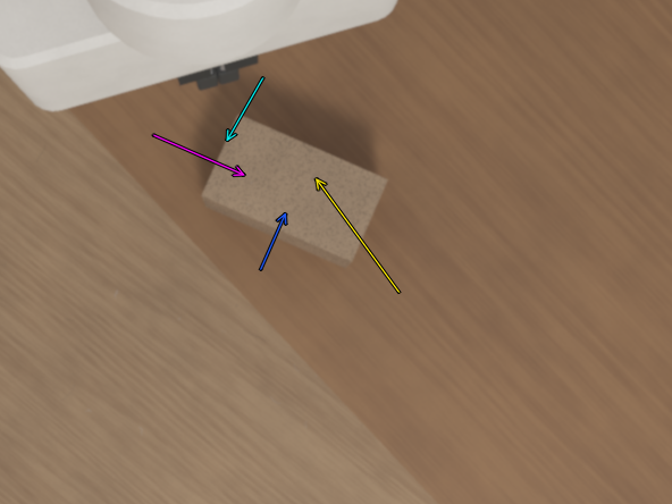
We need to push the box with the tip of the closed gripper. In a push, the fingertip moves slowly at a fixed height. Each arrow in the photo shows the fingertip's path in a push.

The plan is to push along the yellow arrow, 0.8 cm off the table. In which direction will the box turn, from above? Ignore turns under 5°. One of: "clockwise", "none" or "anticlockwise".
anticlockwise
